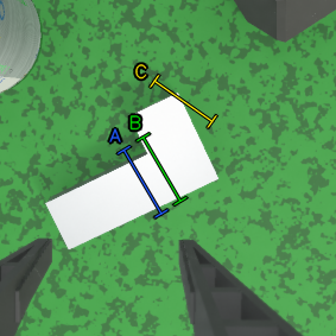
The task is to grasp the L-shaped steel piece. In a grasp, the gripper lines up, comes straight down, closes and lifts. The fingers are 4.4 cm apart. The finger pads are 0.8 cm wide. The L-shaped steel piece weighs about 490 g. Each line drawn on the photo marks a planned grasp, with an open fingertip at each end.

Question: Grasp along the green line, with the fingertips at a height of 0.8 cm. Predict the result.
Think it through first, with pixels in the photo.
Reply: Open fingertips: (143, 137) and (180, 201)
Way in: a finger hits the L-shaped steel piece at (140, 138).
Answer: A finger hits the L-shaped steel piece on the way in.
